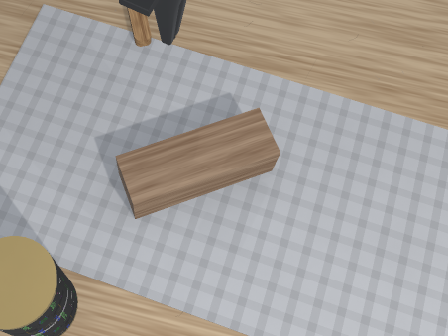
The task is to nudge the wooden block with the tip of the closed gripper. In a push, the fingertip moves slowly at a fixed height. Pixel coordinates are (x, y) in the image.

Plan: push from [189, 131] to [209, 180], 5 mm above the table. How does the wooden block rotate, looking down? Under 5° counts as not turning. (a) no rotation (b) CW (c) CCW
b
